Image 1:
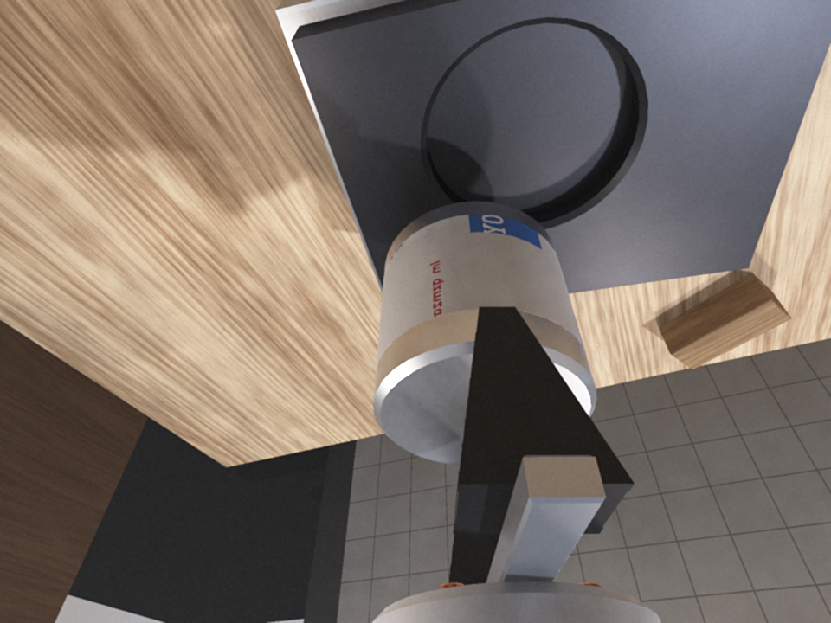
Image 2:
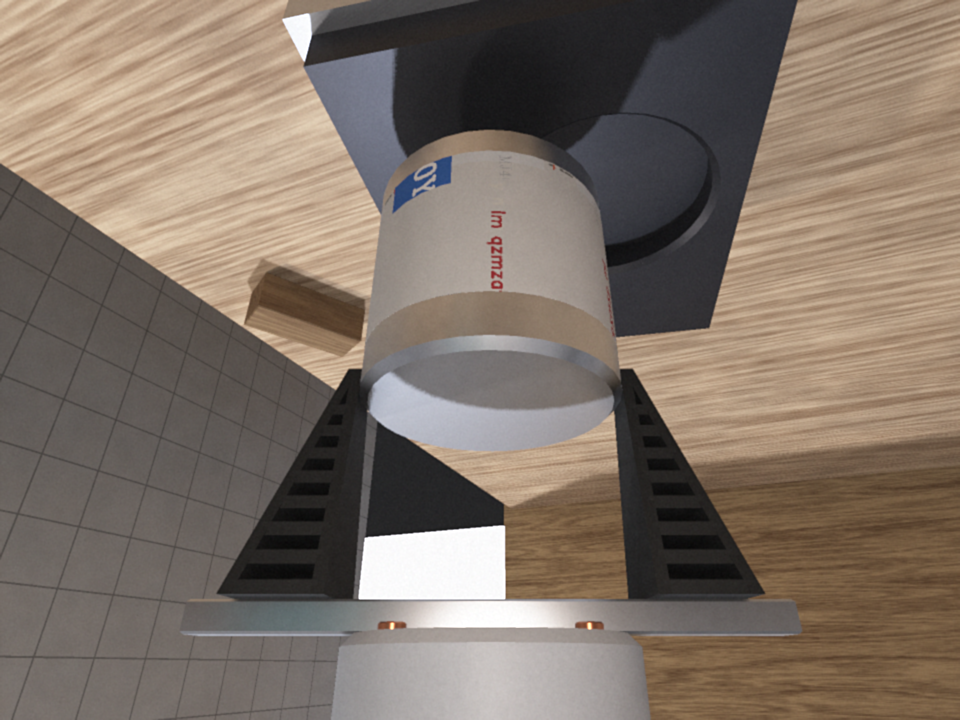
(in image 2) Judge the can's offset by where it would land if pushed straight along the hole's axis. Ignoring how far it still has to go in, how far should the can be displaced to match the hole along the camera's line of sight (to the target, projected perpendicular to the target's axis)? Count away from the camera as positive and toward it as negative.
+24 mm

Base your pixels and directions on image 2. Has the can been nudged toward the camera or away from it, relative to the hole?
Toward it

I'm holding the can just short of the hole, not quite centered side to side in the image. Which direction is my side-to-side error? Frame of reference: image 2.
Leftward.

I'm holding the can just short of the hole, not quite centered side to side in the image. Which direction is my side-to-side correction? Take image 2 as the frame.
Rightward.

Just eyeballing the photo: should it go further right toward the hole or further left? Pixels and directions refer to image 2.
It should go further right.
